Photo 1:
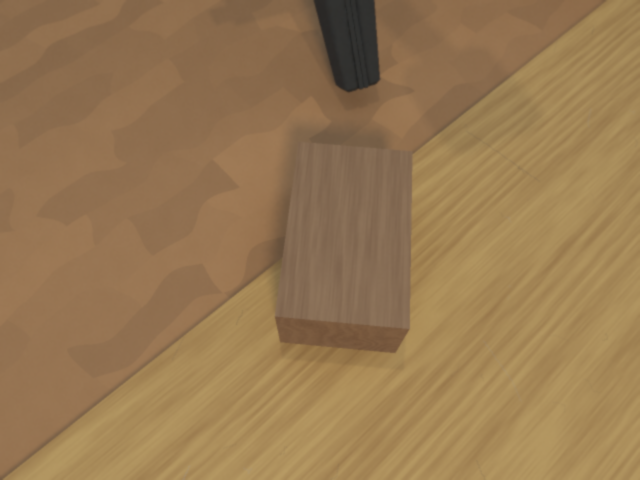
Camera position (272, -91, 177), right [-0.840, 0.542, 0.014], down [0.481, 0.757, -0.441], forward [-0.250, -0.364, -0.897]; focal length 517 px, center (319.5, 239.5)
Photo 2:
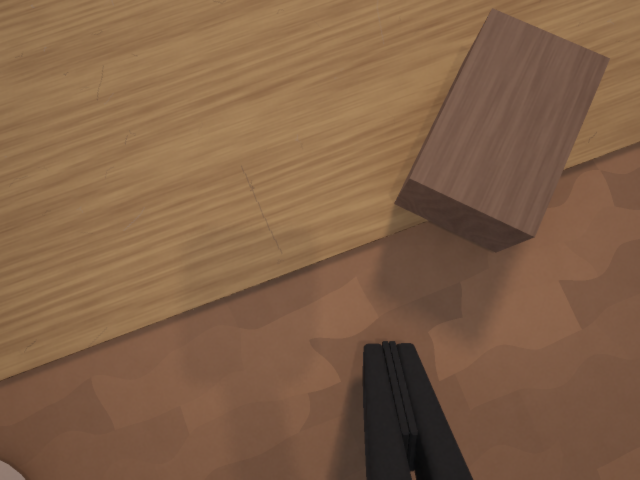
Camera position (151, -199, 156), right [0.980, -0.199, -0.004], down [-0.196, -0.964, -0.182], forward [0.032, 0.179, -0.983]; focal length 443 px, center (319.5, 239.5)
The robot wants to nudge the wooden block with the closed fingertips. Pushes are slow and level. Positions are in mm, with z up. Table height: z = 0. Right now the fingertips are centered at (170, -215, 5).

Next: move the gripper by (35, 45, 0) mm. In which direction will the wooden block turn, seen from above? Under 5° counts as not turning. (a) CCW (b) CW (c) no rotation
c

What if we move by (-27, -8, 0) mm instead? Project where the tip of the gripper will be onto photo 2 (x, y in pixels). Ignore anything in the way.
(313, 399)
